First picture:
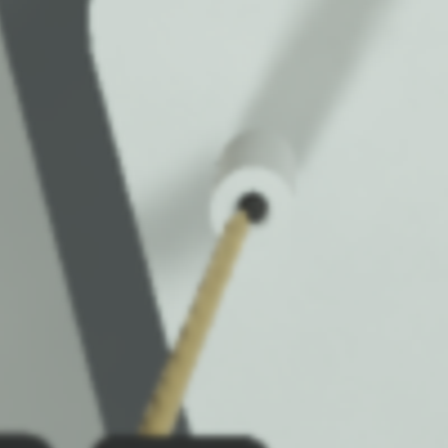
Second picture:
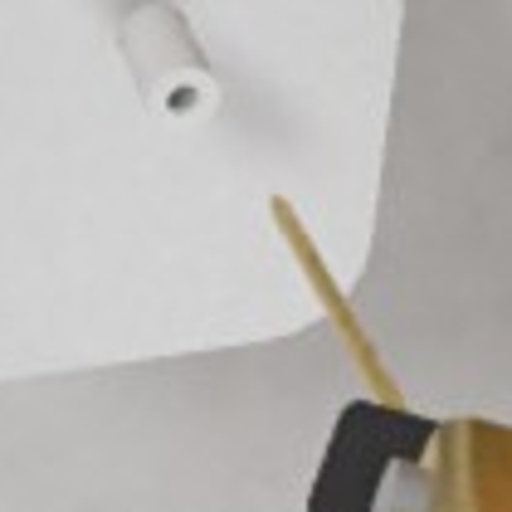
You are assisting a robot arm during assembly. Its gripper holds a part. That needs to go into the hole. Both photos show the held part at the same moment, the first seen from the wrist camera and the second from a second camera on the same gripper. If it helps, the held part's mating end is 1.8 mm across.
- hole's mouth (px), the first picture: (252, 209)
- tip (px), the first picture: (243, 212)
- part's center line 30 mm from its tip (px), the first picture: (163, 409)
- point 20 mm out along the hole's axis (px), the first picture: (240, 300)
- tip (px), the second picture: (272, 193)
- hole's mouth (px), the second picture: (184, 100)
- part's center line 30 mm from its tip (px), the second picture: (388, 399)
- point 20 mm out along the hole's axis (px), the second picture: (250, 239)
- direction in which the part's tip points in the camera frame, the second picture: [-0.33, -0.48, 0.81]
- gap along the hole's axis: 13.4 mm
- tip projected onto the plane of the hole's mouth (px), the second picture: (226, 103)
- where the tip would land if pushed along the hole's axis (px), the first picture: (250, 158)
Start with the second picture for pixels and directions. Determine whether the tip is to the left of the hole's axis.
no
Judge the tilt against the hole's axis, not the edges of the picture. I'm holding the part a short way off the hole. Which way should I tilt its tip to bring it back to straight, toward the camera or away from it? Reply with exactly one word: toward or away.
toward
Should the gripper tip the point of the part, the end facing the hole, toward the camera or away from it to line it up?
Toward the camera
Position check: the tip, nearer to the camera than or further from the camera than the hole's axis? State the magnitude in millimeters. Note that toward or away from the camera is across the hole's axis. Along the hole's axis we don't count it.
further, 2.5 mm
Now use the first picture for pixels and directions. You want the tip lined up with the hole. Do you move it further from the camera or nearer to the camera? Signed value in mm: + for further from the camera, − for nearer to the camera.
4.0
